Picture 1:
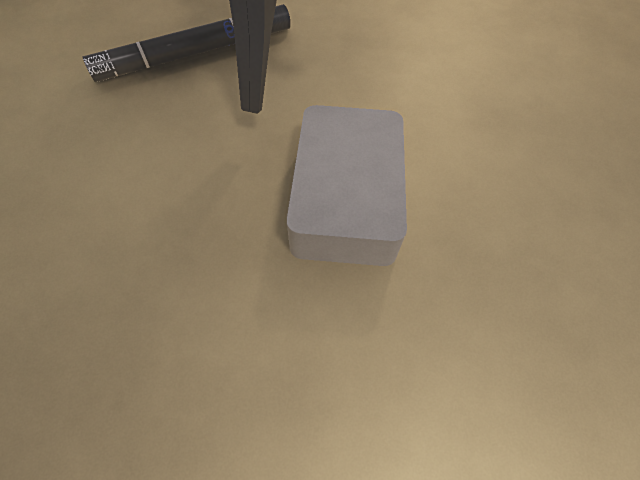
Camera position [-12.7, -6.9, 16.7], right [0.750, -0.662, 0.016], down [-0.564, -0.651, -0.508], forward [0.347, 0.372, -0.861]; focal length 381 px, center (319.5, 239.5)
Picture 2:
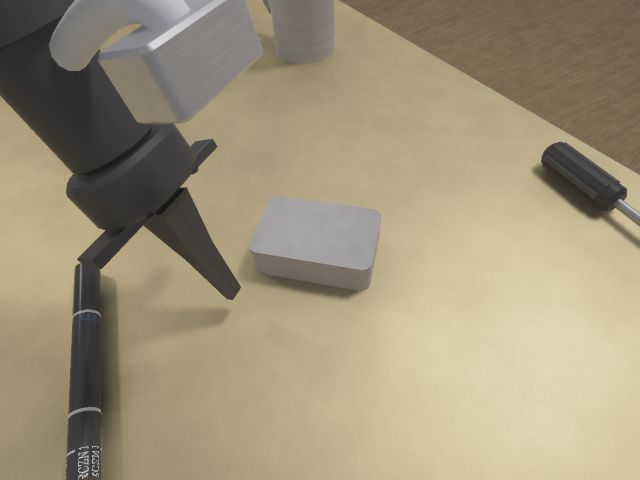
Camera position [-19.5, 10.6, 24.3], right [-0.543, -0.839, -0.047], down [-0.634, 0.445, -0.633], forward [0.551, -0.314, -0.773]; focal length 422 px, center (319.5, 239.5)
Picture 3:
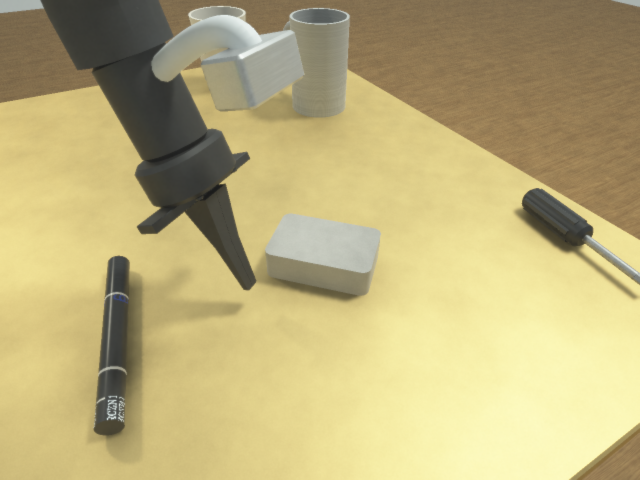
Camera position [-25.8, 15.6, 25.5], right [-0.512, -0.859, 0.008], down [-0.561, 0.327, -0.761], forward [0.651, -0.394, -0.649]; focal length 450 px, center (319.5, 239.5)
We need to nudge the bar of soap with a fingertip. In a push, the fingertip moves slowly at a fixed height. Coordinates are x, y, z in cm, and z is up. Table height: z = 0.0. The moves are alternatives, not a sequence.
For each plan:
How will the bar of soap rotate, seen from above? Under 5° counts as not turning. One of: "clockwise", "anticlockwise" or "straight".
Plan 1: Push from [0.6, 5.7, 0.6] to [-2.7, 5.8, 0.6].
anticlockwise
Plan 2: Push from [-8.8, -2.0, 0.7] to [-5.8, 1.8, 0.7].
clockwise
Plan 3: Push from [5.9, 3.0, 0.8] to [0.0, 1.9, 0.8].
straight
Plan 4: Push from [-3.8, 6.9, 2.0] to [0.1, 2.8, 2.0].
clockwise
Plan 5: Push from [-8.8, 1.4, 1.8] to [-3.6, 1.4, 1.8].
anticlockwise
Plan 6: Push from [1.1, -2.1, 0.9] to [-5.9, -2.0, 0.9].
clockwise
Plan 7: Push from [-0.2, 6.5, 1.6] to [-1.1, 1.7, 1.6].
clockwise
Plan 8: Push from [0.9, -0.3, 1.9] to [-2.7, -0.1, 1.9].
clockwise
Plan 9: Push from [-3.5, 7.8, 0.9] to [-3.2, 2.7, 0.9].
clockwise
